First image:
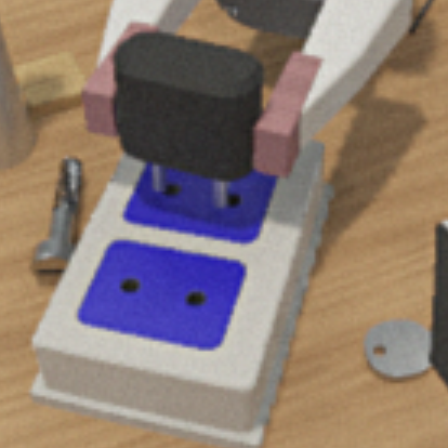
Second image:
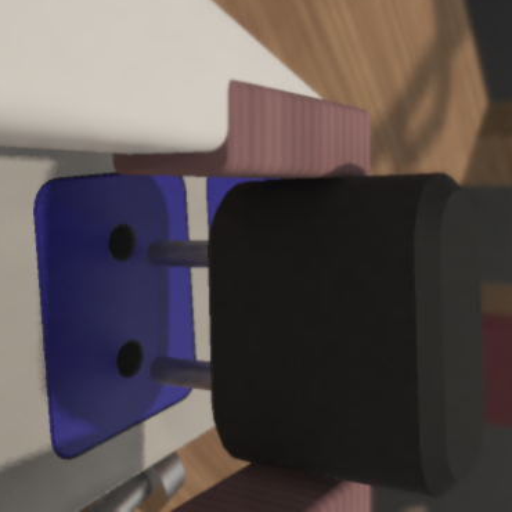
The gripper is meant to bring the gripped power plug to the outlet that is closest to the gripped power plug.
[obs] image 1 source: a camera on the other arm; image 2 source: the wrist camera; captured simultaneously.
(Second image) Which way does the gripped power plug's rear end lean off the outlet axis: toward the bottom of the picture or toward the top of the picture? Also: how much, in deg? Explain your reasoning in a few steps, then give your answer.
Tip at (155, 311)
50 mm back along its center line: (450, 331)
If it were straight, that would be at (451, 342)
The difference has a component of 10.8 px toward the top of the picture
At about 7.86 px/mm, that's 10.8 / 7.86 = 1.4 mm
Its rear end leans asin(1.4 / 50) = 2° that way, so its tip points toward the bottom of the picture
Answer: Up, 2°

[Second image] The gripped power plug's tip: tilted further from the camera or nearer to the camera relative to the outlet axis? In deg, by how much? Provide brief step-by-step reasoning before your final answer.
Tip at (155, 311)
50 mm back along its center line: (450, 331)
If it were straight, that would be at (451, 342)
The difference has a component of 2.0 px nearer to the camera
At about 2.42 px/mm, that's 2.0 / 2.42 = 0.8 mm
Its rear end leans asin(0.8 / 50) = 1° that way, so its tip points further from the camera
Answer: Further, 1°

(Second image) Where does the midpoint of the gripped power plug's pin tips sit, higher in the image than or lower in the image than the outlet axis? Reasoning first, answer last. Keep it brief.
Tip at (155, 311), outlet at (126, 301)
Gap along the axis ≈ 2.7 mm
Pushed straight in, it lands at (143, 309)
Its miss has a component of 7.0 px toward the bottom of the picture
Scale that way ≈ 6.23 px/mm
Offset = 7.0 / 6.23 = 1.1 mm
Answer: Lower

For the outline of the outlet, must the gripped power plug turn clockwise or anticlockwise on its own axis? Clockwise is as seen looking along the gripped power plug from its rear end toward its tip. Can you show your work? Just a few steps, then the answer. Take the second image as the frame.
Across its tip, its midline runs from (154, 240) to (157, 382)
Matched to the outlet, that would run from (149, 241) to (161, 380)
So it's rolled about 5° clockwise
Answer: Anticlockwise

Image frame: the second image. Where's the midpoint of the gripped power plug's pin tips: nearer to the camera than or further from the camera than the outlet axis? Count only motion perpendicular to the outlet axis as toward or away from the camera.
Further

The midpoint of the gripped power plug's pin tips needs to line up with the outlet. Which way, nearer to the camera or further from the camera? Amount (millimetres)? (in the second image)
Nearer, 4.3 mm

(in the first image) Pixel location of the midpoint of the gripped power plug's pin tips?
(190, 195)

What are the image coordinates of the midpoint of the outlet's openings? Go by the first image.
(201, 194)

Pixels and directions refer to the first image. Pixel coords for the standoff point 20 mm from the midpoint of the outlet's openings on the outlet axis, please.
(198, 145)

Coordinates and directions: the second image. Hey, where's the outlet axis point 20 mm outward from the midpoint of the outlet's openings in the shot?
(227, 311)

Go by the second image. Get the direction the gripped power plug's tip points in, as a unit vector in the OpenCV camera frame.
[-0.87, 0.03, 0.50]

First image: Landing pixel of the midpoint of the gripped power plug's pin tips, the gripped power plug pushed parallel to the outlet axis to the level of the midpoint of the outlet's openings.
(190, 202)
